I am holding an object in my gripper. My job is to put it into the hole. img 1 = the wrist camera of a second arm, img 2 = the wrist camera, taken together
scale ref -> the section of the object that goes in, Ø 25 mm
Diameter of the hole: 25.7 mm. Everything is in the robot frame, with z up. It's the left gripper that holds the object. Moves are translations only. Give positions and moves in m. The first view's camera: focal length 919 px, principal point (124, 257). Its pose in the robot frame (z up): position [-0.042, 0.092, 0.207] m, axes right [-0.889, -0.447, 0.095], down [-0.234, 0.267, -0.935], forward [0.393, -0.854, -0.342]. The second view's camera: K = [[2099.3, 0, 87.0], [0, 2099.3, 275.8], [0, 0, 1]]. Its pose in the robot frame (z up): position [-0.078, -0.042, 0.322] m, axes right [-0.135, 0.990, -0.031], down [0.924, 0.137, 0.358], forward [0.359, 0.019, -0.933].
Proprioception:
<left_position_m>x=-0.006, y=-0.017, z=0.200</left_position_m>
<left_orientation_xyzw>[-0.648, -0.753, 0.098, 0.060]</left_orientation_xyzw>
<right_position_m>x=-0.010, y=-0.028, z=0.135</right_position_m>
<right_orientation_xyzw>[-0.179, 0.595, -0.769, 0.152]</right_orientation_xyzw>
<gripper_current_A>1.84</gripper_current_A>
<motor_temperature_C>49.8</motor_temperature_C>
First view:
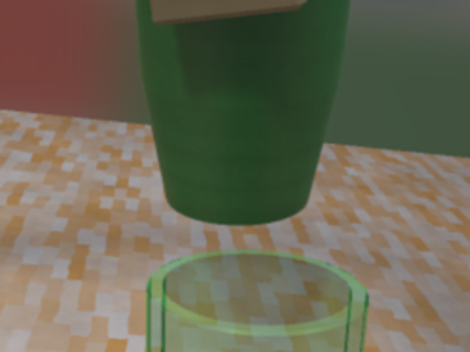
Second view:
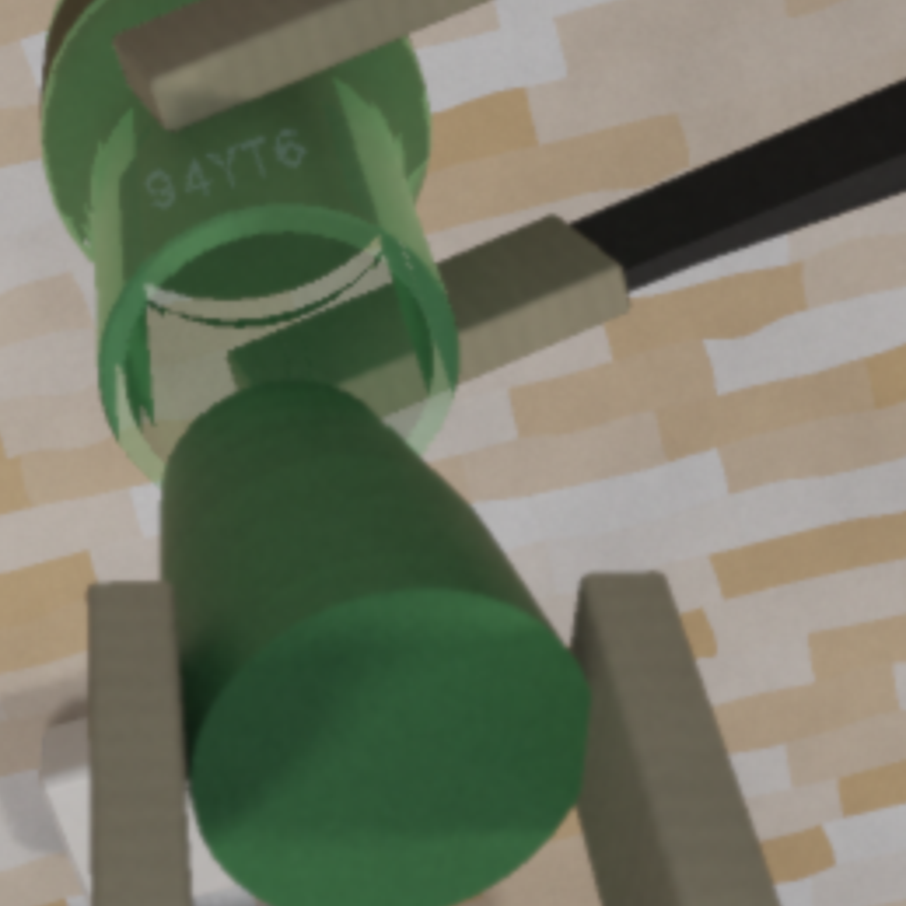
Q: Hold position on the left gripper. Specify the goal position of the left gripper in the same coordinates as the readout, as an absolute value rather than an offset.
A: x=-0.006, y=-0.017, z=0.200

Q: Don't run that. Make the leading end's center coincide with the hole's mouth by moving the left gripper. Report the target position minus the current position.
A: x=-0.005, y=0.000, z=-0.012
